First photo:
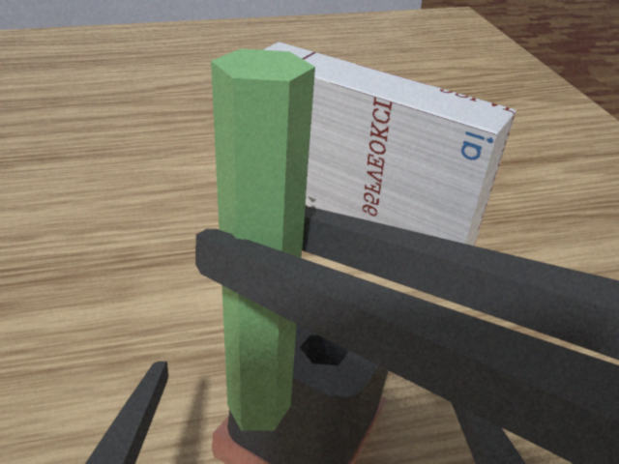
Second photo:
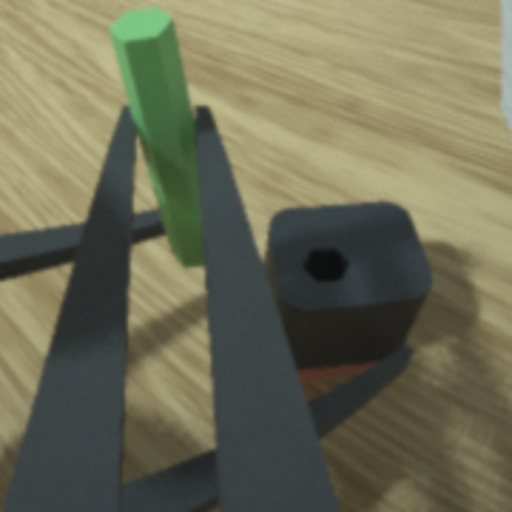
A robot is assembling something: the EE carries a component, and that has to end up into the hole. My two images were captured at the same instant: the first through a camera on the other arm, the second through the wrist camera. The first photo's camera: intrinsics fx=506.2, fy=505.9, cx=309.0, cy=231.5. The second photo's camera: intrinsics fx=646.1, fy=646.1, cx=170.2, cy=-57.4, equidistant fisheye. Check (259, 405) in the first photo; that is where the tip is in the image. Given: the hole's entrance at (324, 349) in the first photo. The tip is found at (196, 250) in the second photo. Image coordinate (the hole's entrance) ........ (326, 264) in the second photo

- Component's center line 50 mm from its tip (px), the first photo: (261, 184)
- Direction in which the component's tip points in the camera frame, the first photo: [-0.07, 0.80, 0.59]
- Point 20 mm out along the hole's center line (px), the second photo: (338, 214)
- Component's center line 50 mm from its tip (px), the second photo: (157, 93)
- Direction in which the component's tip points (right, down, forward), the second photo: [0.18, 0.90, 0.40]
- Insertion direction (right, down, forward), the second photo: [0.01, 0.91, 0.40]
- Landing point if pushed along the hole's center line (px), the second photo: (195, 273)
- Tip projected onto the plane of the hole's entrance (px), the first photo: (254, 440)
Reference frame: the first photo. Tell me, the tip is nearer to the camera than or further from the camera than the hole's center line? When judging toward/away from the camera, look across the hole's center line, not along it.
Nearer
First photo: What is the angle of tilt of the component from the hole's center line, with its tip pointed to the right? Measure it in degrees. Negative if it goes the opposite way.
4
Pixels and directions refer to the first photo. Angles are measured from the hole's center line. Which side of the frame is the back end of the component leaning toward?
Left
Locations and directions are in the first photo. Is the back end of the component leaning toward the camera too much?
Yes
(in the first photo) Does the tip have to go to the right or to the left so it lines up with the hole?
Right
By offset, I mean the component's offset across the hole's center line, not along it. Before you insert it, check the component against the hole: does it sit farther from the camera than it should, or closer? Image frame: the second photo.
Closer
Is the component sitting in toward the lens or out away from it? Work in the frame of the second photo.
in
